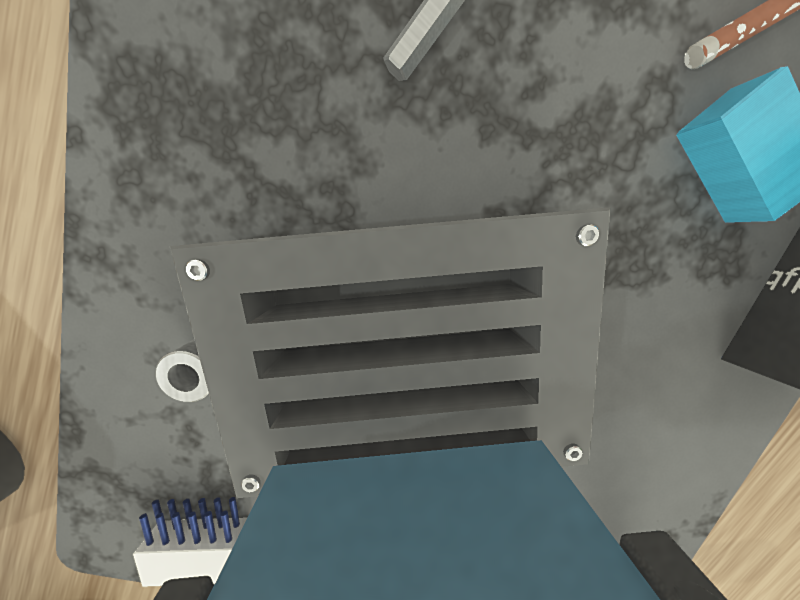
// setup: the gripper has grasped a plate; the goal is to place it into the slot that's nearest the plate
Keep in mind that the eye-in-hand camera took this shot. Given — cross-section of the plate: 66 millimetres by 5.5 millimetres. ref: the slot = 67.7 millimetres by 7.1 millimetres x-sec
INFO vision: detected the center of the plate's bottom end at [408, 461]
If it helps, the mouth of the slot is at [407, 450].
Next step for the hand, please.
It's lined up and straight, so guide it straight in.
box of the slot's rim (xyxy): [274, 426, 537, 474]
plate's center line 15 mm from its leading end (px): [413, 518]
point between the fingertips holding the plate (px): [418, 571]
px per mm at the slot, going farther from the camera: 3.3
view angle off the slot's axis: 40.2°
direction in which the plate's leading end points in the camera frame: [-0.03, -0.24, 0.97]

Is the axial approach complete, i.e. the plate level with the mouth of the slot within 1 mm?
no
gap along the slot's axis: 3.5 mm
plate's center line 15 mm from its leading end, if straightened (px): [413, 519]
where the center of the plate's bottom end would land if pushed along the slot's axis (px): [407, 451]
